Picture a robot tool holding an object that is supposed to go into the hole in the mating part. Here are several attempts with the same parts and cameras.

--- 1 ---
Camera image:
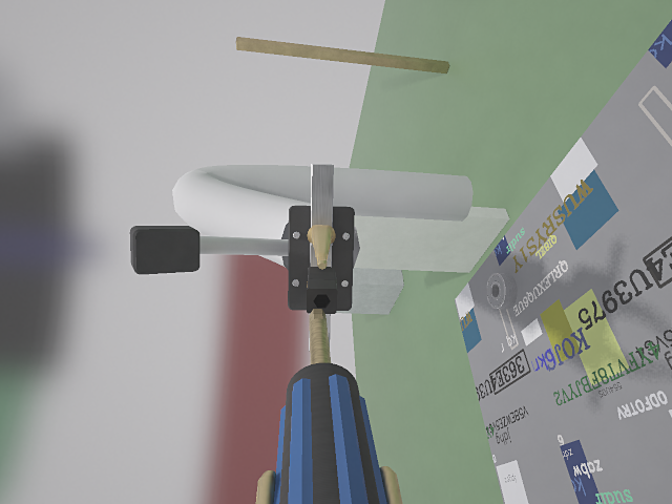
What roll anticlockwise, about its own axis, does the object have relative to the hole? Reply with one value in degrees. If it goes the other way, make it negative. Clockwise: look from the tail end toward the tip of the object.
-0.1
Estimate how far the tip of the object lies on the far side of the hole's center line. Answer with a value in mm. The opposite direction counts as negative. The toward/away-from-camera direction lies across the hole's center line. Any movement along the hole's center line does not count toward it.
3.3
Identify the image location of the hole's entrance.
(321, 301)
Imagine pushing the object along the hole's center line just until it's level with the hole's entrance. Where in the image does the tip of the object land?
(317, 307)
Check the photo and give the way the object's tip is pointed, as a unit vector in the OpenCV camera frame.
[-0.07, -0.34, 0.94]

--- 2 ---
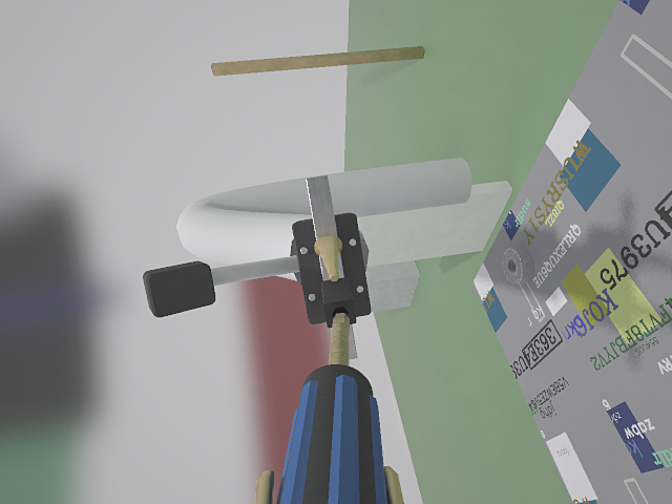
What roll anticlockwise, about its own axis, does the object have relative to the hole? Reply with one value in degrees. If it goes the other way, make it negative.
-2.5
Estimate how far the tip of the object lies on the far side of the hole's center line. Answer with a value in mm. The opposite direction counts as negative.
0.0
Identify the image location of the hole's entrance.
(340, 313)
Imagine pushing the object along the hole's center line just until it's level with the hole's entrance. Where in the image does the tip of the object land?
(340, 313)
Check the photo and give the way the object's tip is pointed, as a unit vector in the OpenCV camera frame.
[0.04, -0.32, 0.95]

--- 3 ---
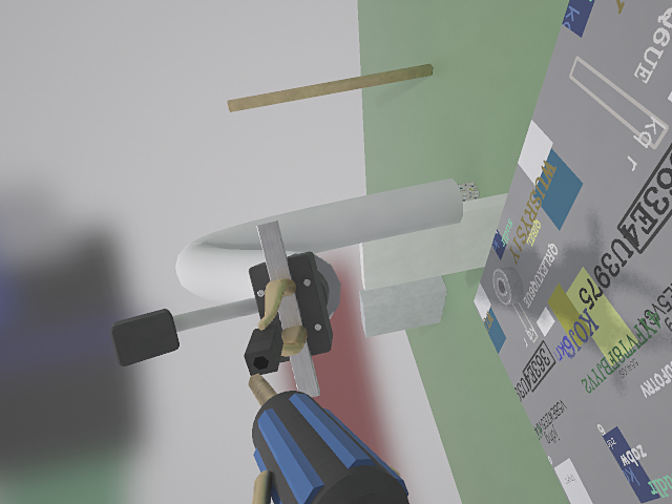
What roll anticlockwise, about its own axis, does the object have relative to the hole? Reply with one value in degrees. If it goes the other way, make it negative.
-2.3
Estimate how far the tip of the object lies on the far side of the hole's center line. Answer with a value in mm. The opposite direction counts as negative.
-1.2
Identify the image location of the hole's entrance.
(260, 363)
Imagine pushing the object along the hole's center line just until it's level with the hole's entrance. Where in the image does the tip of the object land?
(262, 360)
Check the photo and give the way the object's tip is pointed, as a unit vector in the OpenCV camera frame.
[-0.38, 0.01, 0.92]

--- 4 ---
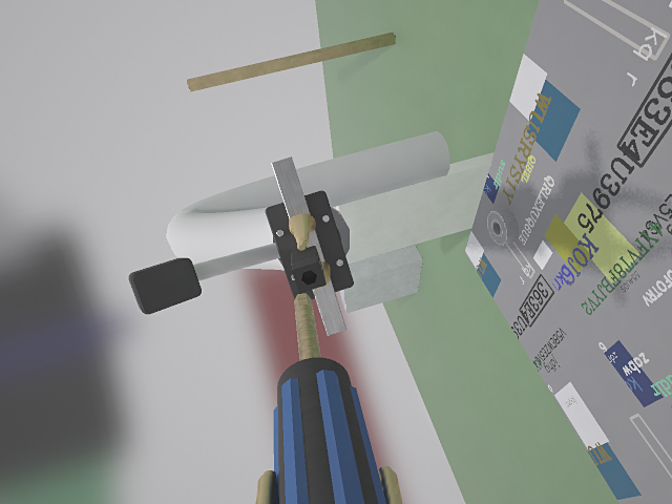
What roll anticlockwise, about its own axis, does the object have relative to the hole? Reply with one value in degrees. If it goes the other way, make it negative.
-10.8
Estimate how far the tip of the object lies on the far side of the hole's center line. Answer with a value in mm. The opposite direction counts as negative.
1.8
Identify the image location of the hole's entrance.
(309, 277)
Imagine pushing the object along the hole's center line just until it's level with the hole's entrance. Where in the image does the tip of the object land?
(301, 282)
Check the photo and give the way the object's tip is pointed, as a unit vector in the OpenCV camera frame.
[-0.14, -0.43, 0.89]

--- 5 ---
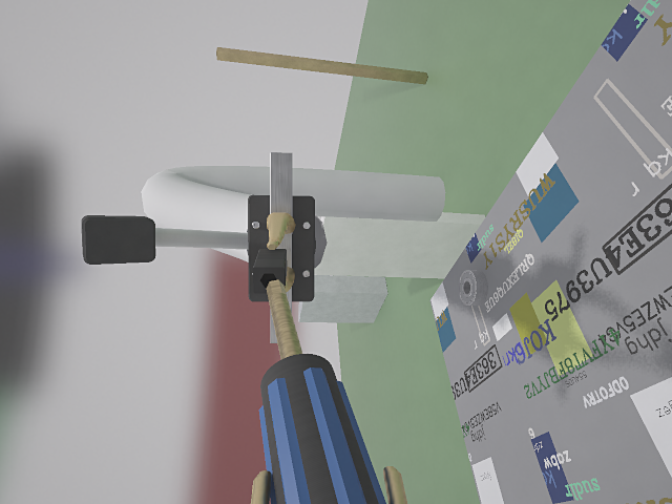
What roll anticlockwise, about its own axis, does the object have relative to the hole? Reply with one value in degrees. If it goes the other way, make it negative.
6.1
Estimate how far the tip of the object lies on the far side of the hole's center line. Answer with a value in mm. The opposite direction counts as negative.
-2.5
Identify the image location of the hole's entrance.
(268, 280)
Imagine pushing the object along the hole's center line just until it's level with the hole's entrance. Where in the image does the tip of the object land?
(276, 276)
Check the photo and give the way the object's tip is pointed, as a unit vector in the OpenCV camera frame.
[-0.26, -0.50, 0.82]

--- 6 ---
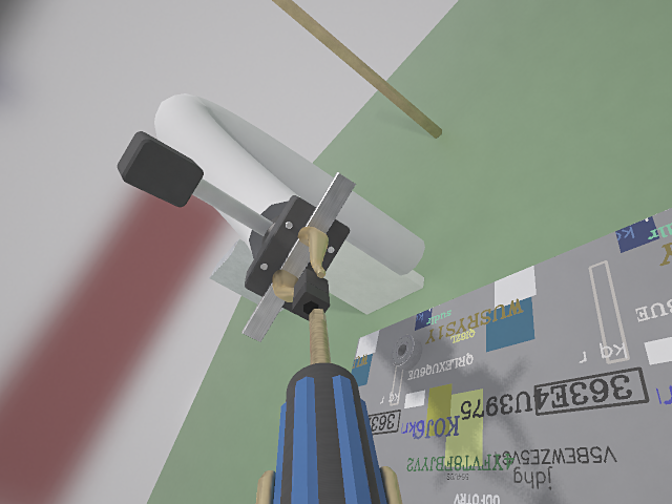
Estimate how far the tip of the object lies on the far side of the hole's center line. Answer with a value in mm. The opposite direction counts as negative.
-1.6
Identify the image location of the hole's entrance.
(310, 308)
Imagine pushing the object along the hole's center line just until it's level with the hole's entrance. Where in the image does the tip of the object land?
(317, 305)
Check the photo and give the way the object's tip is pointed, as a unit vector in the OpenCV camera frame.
[-0.07, -0.34, 0.94]

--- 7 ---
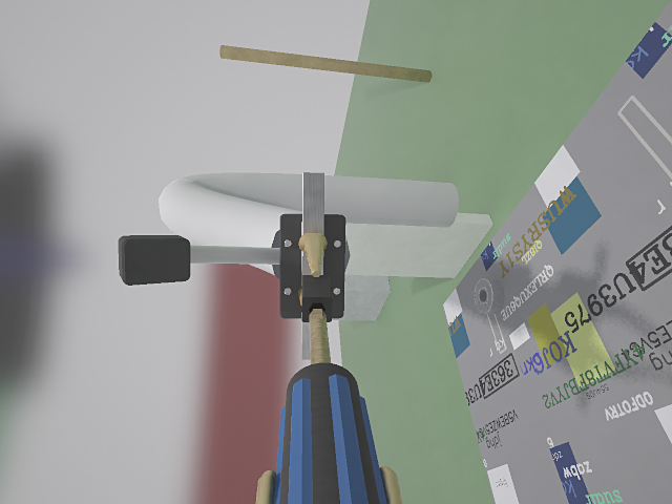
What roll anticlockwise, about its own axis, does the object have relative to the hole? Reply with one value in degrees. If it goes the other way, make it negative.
0.0
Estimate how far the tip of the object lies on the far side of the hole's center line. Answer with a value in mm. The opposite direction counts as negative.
0.0
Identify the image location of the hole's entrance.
(317, 309)
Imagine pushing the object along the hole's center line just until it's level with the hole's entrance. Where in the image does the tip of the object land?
(317, 309)
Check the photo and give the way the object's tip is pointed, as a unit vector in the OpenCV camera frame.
[-0.07, -0.34, 0.94]

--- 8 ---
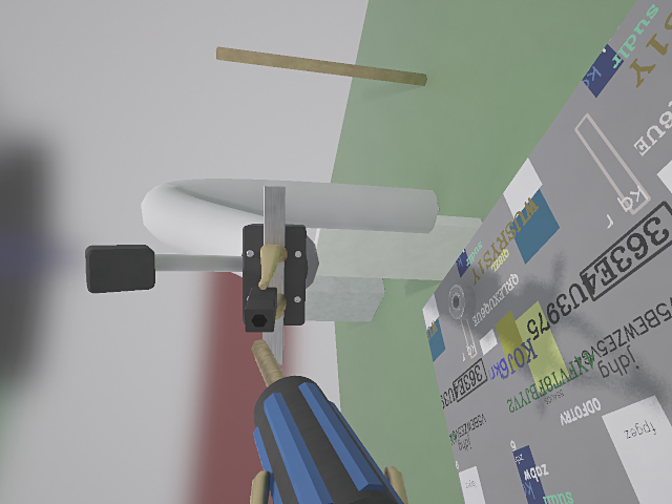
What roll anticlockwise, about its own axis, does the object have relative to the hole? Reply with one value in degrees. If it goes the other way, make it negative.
1.8
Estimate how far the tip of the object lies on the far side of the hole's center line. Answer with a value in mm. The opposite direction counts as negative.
0.8
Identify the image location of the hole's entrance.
(259, 320)
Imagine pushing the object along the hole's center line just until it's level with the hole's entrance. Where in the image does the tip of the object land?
(263, 323)
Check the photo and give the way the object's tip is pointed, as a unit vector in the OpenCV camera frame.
[-0.36, -0.18, 0.92]
